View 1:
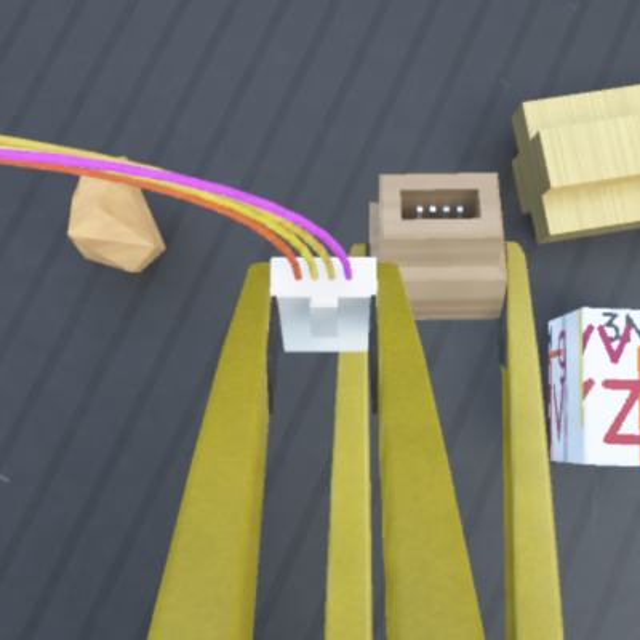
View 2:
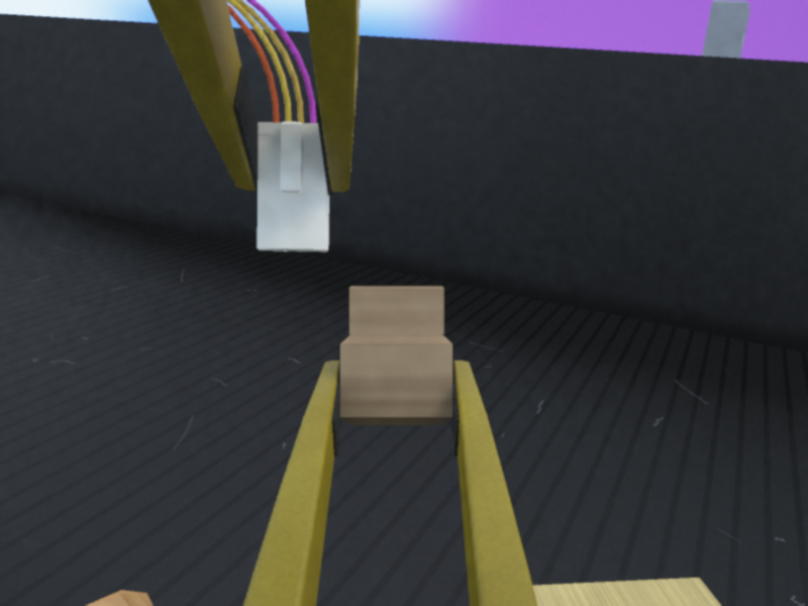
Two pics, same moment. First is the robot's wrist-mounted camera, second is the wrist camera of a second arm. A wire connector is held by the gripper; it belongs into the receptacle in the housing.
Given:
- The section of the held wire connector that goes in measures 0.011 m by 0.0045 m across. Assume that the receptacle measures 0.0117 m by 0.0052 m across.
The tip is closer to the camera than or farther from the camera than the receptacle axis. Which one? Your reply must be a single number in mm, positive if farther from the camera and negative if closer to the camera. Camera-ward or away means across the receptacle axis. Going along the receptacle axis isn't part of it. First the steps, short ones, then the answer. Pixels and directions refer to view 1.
View 1: tip at (326, 335), receptacle at (440, 204)
View 2: tip at (293, 250), receptacle at (397, 287)
Let g be the gap along the axis, d the offset away from view 1's camera, and s the offset to the right in view 1
s ≈ -15.8 mm
In view 1 it looks -19.0 mm out along the axis: 0.52 g + 0.85 d + 0.08 s = -19.0
In view 2 it looks 6.0 mm out along the axis: 1.0 g - 0.06 d = 6.0
Solving: g = 4.6 mm, d = -23.7 mm
Final answer: -23.7
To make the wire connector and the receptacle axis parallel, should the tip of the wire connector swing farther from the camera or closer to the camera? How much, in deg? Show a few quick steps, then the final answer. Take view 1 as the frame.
If it were straight, the wire connector would be seen about 25° from end-on
It's seen about 20° from end-on
Its rear end leans 25 - 20 = 5° closer to the camera, so its tip points farther from the camera
Final answer: Closer, 5°
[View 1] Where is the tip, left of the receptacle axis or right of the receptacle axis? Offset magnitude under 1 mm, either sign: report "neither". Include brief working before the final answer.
Tip at (326, 335), receptacle at (440, 204)
Gap along the axis ≈ 4.7 mm
Pushed straight in, it lands at (327, 350)
Its miss has a component of 110.3 px left
Scale that way ≈ 7.0 px/mm
Offset = 110.3 / 7.0 = 15.8 mm
Final answer: Left
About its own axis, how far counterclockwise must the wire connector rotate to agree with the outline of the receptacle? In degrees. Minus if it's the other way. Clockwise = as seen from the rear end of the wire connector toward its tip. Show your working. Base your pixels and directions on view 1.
Across its tip, its midline runs from (285, 335) to (367, 335)
Matched to the receptacle, that would run from (285, 335) to (367, 335)
So it's rolled about 0°
Final answer: 0
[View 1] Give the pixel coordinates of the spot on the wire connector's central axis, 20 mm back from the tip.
(323, 278)
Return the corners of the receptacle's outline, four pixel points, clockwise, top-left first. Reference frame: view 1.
(400, 189), (478, 188), (481, 218), (401, 219)
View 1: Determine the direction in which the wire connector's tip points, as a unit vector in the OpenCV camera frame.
[0.01, 0.48, 0.88]
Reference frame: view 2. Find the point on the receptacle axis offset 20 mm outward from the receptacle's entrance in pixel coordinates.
(397, 186)
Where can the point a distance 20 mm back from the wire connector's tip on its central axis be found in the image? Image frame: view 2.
(295, 127)
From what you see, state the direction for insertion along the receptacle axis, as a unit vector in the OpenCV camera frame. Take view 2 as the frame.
[0.00, 1.00, -0.04]
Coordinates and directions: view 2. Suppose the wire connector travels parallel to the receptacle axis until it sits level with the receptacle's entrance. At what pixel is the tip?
(293, 279)
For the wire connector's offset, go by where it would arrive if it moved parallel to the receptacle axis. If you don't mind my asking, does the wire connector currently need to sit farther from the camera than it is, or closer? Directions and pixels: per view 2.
farther
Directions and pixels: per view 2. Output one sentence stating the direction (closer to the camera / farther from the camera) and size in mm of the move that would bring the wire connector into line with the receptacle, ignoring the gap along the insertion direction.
Move it 21.9 mm farther from the camera.
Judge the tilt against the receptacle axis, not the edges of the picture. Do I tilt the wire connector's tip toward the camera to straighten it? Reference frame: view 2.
Yes.
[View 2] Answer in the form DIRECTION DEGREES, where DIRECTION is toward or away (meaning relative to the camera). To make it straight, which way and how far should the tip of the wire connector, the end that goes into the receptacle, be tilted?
toward 5
